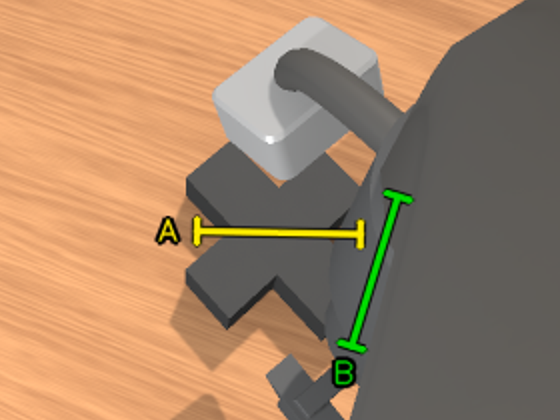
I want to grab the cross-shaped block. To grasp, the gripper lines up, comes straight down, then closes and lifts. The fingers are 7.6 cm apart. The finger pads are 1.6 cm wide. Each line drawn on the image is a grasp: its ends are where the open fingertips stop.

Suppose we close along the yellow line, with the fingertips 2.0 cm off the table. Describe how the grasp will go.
It's held firmly, and lifts cleanly.
